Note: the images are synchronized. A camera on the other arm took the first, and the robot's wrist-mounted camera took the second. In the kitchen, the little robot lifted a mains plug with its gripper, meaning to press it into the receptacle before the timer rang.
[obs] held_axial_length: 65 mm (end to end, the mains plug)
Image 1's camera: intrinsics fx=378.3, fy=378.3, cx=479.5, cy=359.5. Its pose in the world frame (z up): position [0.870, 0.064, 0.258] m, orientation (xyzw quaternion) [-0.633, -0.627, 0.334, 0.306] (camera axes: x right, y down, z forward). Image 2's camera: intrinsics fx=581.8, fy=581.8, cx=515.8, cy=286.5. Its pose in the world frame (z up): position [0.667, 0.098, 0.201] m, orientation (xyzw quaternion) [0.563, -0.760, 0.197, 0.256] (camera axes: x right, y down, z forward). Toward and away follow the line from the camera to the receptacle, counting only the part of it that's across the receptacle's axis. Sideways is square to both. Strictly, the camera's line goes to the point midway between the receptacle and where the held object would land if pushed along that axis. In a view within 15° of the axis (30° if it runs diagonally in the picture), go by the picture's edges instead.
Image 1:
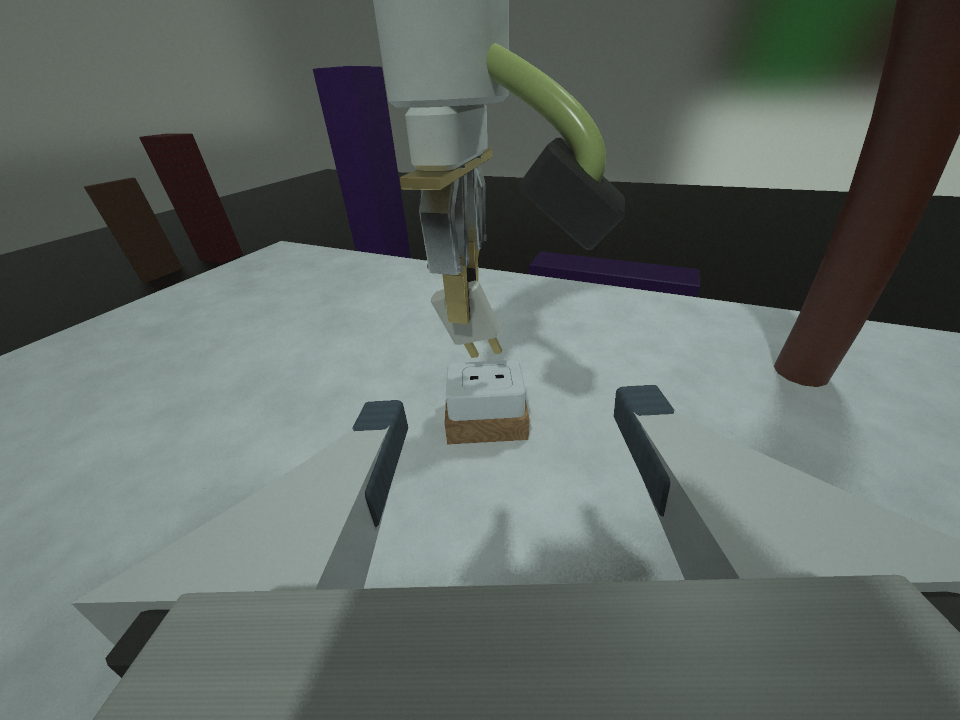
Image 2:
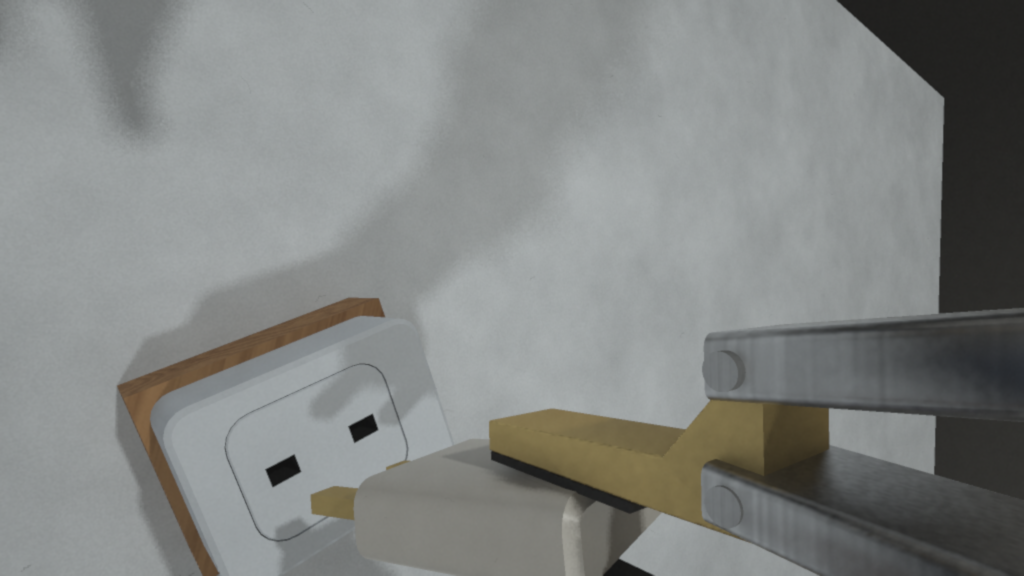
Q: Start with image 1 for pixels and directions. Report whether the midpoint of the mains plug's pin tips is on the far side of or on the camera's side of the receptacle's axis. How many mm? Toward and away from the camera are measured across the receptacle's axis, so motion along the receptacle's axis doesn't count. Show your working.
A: Image 1: leading end at (486, 354), receptacle at (486, 377)
Image 2: leading end at (360, 484), receptacle at (325, 448)
Let g be the gap along the axis, d the offset away from image 1's camera, and s the offset to the right in image 1
s ≈ 0.7 mm
In image 1 it looks 19.0 mm out along the axis: 0.78 g + 0.63 d = 19.0
In image 2 it looks 2.8 mm across the axis (down is positive): 0.58 d + 0.82 s = 2.8
Solving: g = 21.3 mm, d = 3.8 mm
=> Far side, 3.8 mm
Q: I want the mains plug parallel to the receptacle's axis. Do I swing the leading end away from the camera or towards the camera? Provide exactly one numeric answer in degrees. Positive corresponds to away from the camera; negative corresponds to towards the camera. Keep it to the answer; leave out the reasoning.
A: 1
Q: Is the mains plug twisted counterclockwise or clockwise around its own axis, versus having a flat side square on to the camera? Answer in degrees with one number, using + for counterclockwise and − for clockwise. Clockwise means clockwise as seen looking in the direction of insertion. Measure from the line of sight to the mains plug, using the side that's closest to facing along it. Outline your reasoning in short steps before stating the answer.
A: Across its leading end, its midline runs from (472, 357) to (502, 351)
Square to the camera, that would run from (472, 362) to (501, 346)
So it's rolled about 31° clockwise
=> -31
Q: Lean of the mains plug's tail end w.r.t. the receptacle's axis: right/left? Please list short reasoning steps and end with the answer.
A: Leading end at (486, 354)
30 mm back along its center line: (472, 326)
If it were straight, that would be at (485, 323)
The difference has a component of 13.7 px left
At about 1.25 px/mm, that's 13.7 / 1.25 = 11.0 mm
Its tail end leans asin(11.0 / 30) = 22° that way, so its leading end points right
=> Left
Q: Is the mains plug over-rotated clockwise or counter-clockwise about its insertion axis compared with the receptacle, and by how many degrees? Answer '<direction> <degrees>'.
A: clockwise 19
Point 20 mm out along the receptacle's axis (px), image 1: (486, 358)
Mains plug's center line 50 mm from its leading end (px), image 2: (553, 503)
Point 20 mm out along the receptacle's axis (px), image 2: (356, 466)
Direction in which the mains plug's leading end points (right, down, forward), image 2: [-0.85, 0.11, 0.52]
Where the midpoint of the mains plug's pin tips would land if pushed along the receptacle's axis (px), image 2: (327, 463)
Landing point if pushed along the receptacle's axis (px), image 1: (487, 374)
